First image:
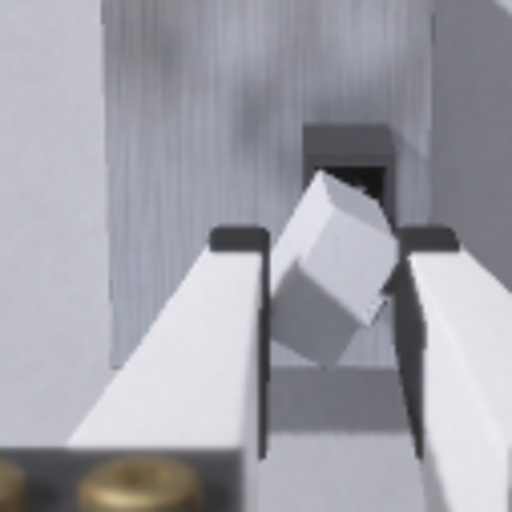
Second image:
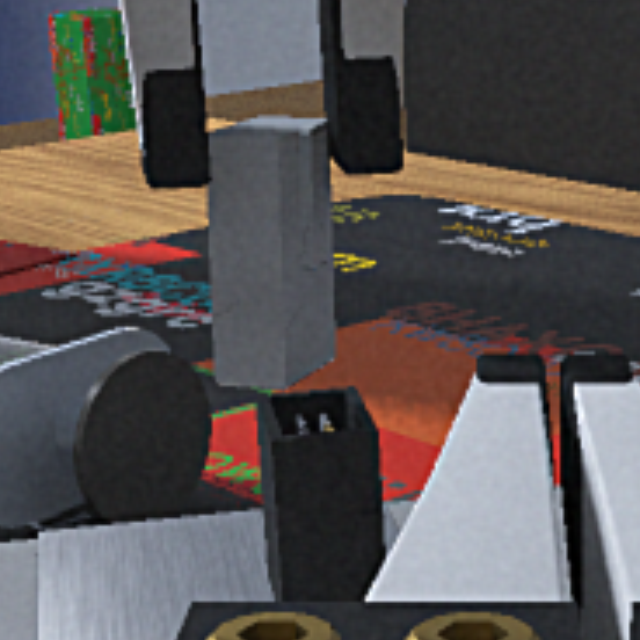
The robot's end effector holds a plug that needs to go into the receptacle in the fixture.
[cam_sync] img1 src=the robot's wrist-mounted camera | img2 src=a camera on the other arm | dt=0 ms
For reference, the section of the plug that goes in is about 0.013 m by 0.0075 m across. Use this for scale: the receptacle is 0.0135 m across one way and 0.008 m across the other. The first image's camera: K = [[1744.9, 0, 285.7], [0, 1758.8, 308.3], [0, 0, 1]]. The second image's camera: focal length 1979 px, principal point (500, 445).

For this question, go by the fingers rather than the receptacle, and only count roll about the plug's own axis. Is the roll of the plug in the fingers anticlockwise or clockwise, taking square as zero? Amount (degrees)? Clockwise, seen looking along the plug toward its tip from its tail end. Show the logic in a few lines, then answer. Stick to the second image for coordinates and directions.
Across its tip, its midline runs from (242, 370) to (311, 375)
Square in the fingers, that would run from (239, 375) to (314, 370)
So it's rolled about 29° clockwise
Answer: Clockwise, 29 deg

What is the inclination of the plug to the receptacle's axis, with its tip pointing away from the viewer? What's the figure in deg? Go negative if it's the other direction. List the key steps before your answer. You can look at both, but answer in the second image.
If it were straight, the plug would be seen about 74° from end-on
It's seen about 76° from end-on
Its tail end leans 76 - 74 = 2° away from the viewer, so its tip points toward the viewer
Answer: -2

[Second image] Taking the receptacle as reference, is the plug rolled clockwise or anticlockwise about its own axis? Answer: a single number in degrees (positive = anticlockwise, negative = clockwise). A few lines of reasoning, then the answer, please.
Across its tip, its midline runs from (242, 370) to (311, 375)
Matched to the receptacle, that would run from (239, 375) to (314, 370)
So it's rolled about 29° clockwise
Answer: -29

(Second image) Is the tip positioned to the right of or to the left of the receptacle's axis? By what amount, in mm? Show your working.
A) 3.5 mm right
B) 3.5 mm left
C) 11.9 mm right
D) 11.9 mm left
Tip at (276, 372), receptacle at (314, 412)
Gap along the axis ≈ 4.5 mm
Pushed straight in, it lands at (279, 416)
Its miss has a component of 35.1 px to the left
Scale that way ≈ 9.93 px/mm
Offset = 35.1 / 9.93 = 3.5 mm
Answer: B

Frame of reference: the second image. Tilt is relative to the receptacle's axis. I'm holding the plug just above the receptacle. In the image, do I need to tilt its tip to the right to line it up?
Yes

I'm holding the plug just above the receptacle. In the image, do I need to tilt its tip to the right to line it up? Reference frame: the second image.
Yes
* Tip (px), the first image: (319, 235)
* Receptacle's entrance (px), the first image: (350, 225)
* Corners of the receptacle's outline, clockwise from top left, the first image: (315, 166), (386, 166), (384, 283), (314, 283)
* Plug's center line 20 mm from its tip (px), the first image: (330, 279)
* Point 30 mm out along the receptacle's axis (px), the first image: (361, 297)
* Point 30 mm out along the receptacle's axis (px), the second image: (296, 116)
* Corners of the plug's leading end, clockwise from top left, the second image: (215, 386), (268, 355), (335, 360), (286, 391)
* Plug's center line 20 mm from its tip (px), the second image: (270, 173)
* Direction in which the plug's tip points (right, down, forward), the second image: [0.00, 0.96, 0.28]
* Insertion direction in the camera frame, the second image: [0.03, 0.95, 0.31]
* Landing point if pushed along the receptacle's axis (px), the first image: (318, 226)

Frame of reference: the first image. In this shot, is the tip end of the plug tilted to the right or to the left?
It's tilted to the left.

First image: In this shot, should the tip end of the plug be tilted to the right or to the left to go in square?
It should be tilted to the right.
